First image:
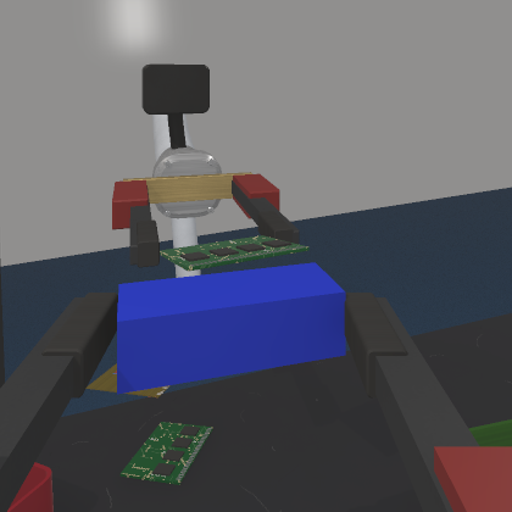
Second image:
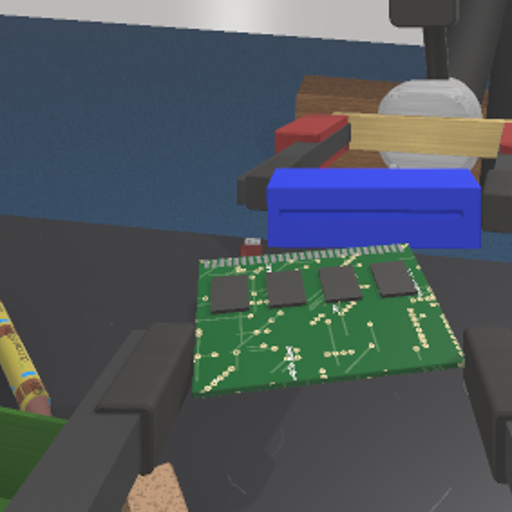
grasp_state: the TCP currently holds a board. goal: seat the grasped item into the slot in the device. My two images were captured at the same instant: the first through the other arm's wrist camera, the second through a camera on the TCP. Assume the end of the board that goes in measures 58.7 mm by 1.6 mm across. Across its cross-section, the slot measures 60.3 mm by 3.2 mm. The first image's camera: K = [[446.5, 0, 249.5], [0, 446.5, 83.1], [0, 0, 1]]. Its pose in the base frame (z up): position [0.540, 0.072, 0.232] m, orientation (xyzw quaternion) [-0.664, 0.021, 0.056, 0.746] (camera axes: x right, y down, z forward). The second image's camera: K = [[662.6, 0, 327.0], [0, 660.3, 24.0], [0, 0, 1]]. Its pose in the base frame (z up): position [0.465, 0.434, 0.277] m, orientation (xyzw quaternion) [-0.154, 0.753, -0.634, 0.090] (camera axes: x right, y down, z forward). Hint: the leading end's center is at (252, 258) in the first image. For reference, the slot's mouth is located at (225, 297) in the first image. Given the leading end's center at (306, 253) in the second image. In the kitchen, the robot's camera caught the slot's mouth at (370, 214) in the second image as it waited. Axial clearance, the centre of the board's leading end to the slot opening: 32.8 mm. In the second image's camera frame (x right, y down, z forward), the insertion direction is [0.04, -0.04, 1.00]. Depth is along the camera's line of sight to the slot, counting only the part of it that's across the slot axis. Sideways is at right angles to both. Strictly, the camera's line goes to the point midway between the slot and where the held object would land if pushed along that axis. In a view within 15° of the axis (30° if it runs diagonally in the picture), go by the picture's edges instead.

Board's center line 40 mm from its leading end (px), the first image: (218, 246)
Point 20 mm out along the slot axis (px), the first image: (215, 273)
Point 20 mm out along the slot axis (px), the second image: (372, 235)
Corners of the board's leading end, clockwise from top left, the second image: (203, 259), (404, 243), (404, 248), (203, 265)
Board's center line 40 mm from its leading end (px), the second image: (328, 353)
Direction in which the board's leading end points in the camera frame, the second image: [-0.15, -0.22, 0.96]
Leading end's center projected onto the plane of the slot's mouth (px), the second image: (313, 215)
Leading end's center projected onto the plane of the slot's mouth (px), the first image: (276, 292)
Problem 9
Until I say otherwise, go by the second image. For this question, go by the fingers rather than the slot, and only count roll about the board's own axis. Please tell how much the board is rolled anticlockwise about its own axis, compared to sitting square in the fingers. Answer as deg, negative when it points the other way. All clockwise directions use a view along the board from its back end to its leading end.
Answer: -1
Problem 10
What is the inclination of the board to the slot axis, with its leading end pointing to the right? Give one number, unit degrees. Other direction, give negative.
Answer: -12
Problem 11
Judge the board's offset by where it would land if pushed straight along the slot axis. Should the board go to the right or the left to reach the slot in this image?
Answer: The right
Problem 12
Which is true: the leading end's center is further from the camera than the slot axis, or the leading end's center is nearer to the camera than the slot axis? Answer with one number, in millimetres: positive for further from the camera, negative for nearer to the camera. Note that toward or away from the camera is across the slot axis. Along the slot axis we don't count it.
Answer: 1.9
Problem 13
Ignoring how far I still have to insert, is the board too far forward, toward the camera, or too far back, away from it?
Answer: It's too far back.
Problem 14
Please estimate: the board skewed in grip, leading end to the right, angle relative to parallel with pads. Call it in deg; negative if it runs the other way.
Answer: -11
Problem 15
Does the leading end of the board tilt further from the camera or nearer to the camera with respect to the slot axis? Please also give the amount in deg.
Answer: Nearer, 10°
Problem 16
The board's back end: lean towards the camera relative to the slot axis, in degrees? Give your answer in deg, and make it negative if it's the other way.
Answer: -10
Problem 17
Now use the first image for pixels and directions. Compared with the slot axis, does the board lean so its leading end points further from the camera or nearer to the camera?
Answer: Nearer
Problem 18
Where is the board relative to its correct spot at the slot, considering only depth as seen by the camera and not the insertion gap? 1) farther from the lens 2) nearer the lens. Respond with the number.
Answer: 1
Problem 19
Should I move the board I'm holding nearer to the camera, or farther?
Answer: I should move it nearer.
